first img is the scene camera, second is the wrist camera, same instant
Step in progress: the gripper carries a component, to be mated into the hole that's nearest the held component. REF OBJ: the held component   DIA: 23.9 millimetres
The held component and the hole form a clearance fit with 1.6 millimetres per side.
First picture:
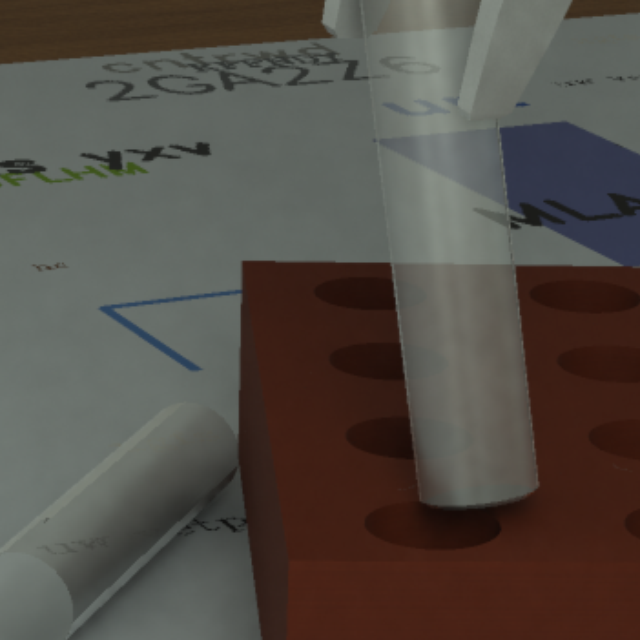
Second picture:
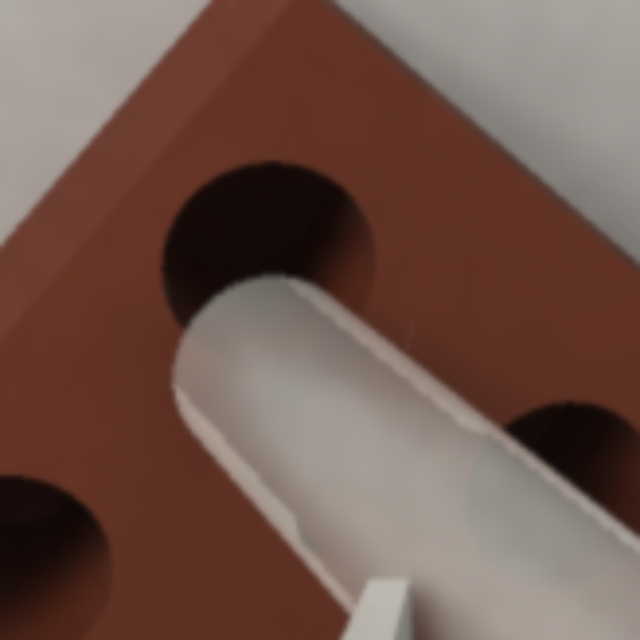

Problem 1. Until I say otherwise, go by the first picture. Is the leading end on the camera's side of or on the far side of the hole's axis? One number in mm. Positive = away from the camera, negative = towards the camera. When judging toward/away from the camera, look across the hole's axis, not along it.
8.2
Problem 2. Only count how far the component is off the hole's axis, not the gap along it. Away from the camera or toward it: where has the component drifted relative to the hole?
Away from it
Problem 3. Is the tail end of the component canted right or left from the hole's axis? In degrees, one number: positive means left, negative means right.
9
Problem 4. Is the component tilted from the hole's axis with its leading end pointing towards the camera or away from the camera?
Towards
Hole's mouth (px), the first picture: (432, 525)
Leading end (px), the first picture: (479, 496)
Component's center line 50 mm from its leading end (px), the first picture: (450, 246)
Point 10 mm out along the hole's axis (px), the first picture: (434, 477)
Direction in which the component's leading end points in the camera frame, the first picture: [0.11, 0.96, 0.26]
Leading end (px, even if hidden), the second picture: (264, 366)
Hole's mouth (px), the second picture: (270, 266)
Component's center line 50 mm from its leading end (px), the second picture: (415, 510)
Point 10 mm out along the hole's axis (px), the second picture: (278, 288)
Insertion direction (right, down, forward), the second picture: [-0.26, -0.25, 0.93]
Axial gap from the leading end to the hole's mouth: 3.4 mm
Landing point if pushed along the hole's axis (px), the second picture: (262, 358)
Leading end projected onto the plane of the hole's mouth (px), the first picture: (478, 512)
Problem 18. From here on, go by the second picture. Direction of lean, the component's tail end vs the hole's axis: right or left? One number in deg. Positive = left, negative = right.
-12
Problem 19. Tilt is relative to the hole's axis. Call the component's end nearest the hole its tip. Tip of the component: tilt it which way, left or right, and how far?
12° to the right
